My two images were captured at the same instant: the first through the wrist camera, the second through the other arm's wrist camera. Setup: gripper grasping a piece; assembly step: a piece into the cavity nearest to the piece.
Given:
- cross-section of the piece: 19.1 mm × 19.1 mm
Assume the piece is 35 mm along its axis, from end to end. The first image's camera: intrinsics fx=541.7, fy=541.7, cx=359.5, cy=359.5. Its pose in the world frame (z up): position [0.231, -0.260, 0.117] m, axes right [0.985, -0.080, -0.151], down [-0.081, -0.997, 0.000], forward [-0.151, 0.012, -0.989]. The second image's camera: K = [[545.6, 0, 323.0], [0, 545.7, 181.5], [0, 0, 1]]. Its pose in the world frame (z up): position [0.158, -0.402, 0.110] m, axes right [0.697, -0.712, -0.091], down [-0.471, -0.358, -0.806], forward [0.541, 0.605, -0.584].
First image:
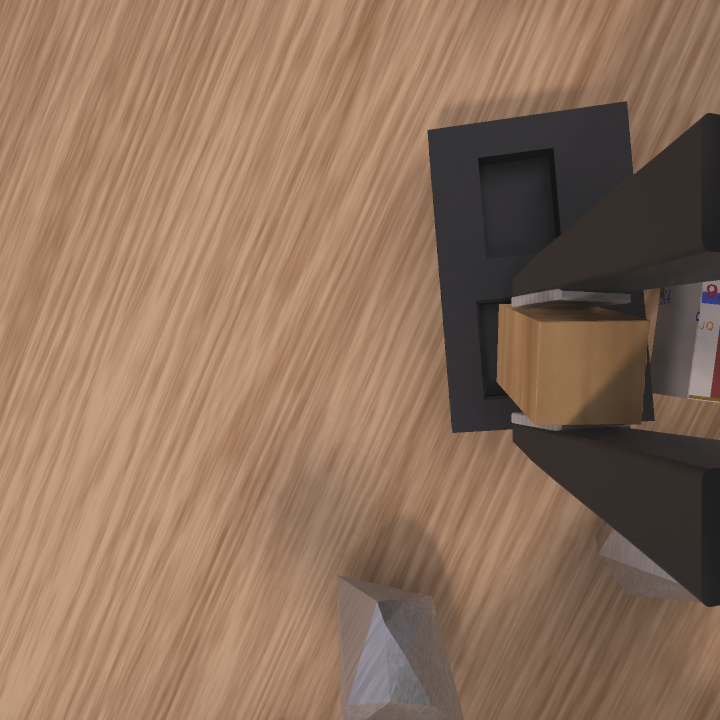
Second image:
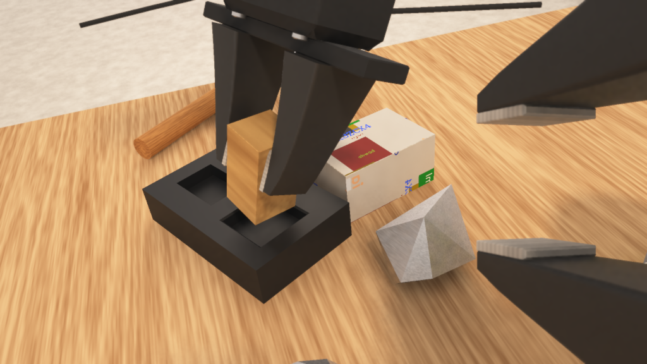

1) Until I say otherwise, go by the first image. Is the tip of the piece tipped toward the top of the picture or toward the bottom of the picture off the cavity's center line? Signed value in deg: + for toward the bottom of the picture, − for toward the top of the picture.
-11

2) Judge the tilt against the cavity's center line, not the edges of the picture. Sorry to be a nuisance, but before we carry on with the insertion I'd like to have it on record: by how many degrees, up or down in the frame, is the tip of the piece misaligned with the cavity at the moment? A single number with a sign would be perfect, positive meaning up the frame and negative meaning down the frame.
+11°

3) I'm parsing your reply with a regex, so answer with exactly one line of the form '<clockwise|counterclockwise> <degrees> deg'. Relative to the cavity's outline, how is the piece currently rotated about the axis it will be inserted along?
clockwise 5 deg

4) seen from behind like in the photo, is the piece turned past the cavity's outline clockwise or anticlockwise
clockwise

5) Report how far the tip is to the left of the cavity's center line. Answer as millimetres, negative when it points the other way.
0

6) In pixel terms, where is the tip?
(537, 342)

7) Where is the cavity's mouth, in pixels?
(531, 346)

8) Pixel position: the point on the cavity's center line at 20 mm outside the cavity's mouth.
(546, 343)

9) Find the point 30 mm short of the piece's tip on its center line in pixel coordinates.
(582, 368)

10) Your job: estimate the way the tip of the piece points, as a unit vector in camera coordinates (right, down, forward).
[0.04, -0.19, 0.98]

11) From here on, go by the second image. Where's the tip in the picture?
(261, 201)

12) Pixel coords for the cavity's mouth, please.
(264, 216)

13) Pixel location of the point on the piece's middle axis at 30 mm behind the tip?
(264, 140)

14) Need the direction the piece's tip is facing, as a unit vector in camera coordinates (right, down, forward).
[-0.11, 0.76, 0.64]

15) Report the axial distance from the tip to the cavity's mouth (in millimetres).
7 mm

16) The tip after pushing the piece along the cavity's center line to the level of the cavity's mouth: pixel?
(263, 215)

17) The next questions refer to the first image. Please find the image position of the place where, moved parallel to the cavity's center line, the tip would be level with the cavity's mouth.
(532, 343)
